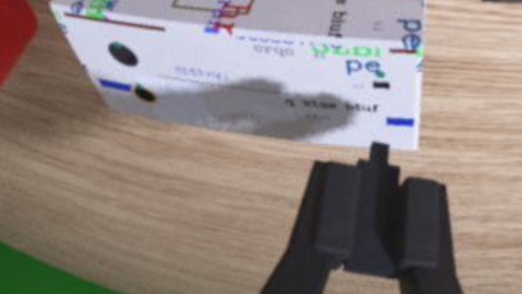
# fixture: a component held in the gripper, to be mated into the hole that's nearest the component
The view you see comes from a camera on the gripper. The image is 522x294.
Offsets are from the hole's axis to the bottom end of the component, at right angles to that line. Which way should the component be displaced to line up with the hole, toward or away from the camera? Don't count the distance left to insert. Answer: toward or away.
away
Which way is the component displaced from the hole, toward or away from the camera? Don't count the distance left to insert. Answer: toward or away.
toward
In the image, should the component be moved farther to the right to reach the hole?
No
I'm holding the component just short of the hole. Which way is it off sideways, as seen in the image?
Right.
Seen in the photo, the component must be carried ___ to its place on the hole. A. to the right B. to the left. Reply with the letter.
B
